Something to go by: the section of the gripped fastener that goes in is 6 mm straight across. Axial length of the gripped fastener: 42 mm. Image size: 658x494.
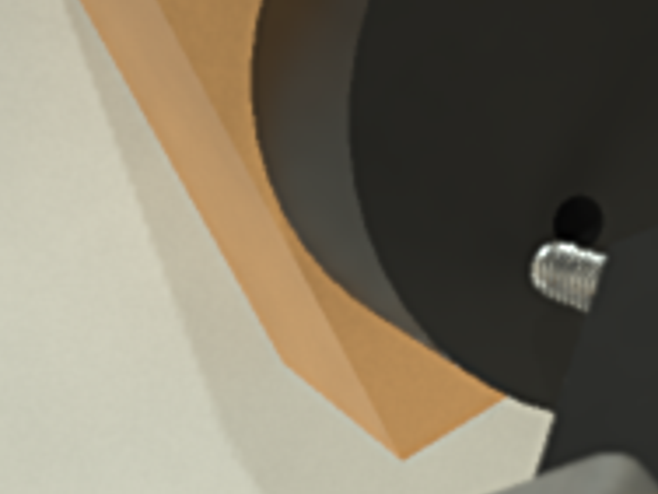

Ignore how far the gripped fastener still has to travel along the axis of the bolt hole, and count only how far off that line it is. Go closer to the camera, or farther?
Farther.

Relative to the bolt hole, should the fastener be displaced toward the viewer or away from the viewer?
Away from the viewer

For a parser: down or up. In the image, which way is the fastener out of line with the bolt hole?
down

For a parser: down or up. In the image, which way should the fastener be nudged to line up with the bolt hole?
up
